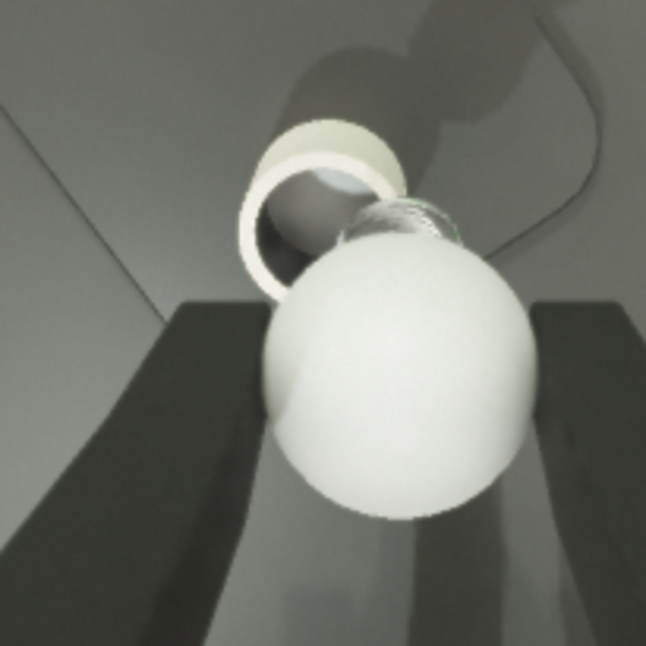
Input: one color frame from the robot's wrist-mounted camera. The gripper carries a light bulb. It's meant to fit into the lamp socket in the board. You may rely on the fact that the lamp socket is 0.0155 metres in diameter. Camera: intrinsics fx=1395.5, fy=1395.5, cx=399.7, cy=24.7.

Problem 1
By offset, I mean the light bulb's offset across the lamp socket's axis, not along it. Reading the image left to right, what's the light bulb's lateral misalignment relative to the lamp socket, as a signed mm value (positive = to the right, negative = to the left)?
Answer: +8.6 mm

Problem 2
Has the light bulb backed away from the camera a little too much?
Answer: No

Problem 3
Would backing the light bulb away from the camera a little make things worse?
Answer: No

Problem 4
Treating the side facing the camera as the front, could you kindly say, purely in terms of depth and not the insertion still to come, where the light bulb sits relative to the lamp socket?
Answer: In front of it
